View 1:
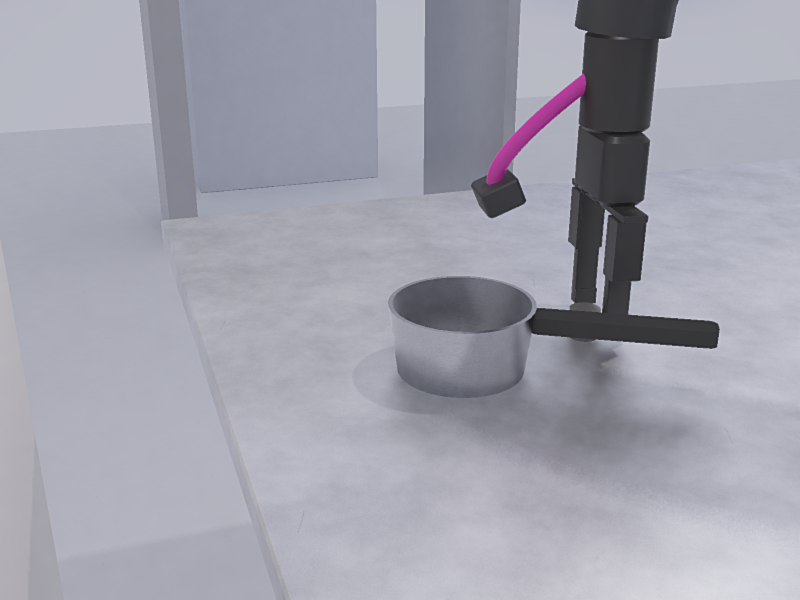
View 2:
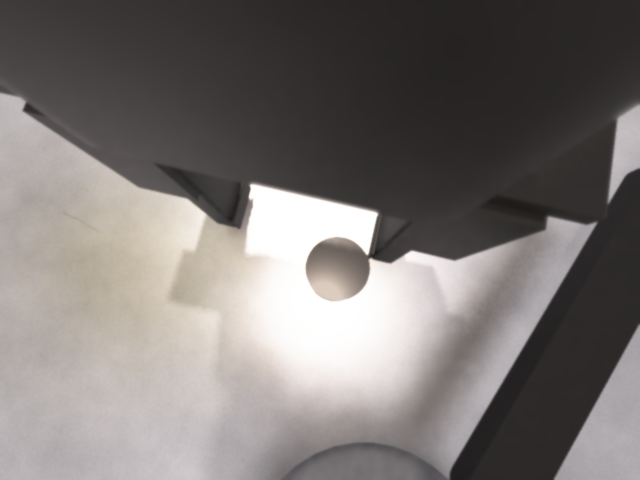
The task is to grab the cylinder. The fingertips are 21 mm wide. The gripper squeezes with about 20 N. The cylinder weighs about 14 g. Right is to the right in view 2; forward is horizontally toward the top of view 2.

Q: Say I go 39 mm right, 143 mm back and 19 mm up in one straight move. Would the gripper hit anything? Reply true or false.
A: true
